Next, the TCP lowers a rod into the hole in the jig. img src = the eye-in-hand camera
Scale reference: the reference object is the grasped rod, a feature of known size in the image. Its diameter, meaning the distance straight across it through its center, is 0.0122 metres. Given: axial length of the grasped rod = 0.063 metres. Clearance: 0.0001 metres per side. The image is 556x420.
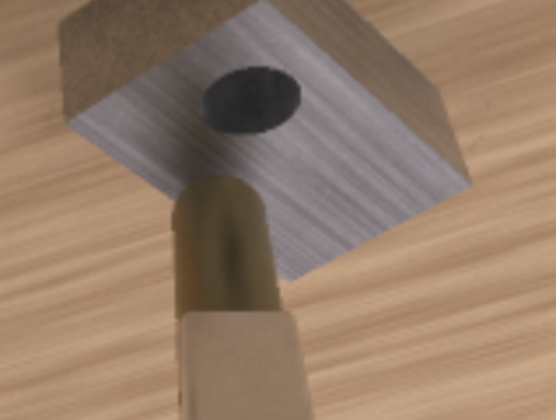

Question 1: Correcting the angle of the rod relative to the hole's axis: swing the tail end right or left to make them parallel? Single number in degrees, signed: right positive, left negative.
2
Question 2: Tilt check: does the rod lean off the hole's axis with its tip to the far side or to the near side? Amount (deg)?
22° to the far side
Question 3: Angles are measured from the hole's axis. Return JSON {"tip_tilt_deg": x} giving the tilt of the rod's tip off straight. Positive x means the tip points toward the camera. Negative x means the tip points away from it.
{"tip_tilt_deg": -22}
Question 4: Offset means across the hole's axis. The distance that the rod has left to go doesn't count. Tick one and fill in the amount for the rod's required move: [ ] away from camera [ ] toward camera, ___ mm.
Toward camera, 17 mm
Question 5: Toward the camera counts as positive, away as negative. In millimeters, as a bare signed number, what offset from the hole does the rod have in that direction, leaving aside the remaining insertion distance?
-17
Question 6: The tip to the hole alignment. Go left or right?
right
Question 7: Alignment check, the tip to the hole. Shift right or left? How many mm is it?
7 mm right
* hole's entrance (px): (251, 101)
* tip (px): (219, 216)
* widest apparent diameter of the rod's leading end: 95 px
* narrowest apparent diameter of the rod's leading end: 82 px
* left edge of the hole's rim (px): (201, 111)
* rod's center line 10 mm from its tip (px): (223, 261)
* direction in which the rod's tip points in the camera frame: [0.00, -0.31, 0.95]
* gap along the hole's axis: 4 mm
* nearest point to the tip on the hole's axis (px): (256, 123)
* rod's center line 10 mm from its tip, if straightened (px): (230, 283)
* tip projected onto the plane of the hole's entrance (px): (215, 194)
